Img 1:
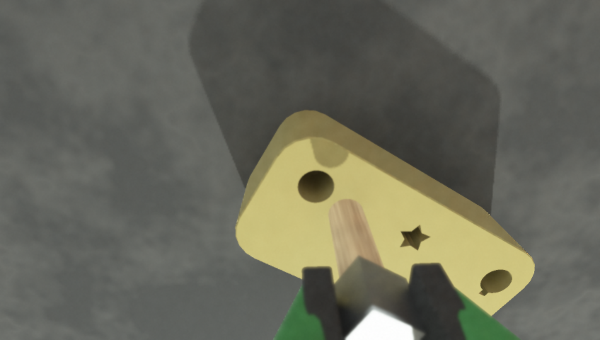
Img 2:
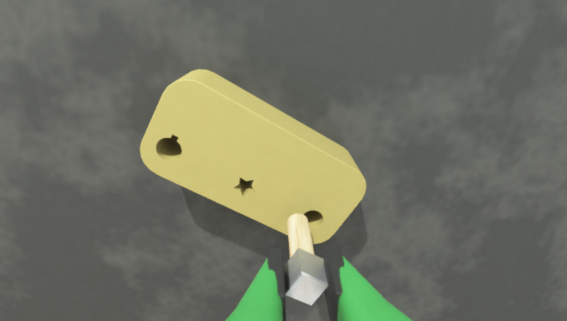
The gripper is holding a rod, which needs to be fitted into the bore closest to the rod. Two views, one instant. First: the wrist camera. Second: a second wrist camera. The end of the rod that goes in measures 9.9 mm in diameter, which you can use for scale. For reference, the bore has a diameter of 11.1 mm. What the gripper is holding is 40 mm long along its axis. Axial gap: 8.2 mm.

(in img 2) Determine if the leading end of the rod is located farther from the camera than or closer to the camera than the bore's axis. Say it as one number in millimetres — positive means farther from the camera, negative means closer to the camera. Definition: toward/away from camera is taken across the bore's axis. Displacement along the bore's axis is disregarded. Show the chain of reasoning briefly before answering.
Img 2: tip at (297, 222), bore at (312, 219)
Img 1: tip at (345, 214), bore at (316, 186)
Let g be the gap along the axis, d the offset away from img 2's camera, and s the offset to the right in img 2
s ≈ -7.2 mm
In img 2 it looks 0.0 mm out along the axis: 0.59 g + 0.81 d + 0.03 s = 0.0
In img 1 it looks 8.7 mm out along the axis: 0.48 g - 0.88 d + 0.03 s = 8.7
Solving: g = 8.2 mm, d = -5.7 mm
So: -5.7
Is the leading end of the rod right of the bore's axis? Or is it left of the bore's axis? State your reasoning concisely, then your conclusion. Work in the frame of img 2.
Tip at (297, 222), bore at (312, 219)
Gap along the axis ≈ 8.2 mm
Pushed straight in, it lands at (296, 212)
Its miss has a component of 14.4 px left
Scale that way ≈ 2.01 px/mm
Offset = 14.4 / 2.01 = 7.2 mm
So: left
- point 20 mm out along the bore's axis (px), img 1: (321, 225)
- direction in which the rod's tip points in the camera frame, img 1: [-0.02, -0.43, 0.90]
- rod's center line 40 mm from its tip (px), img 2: (306, 289)
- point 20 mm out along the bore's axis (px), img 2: (317, 246)
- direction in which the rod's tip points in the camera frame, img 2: [-0.04, -0.41, 0.91]
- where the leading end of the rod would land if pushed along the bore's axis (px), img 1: (341, 199)
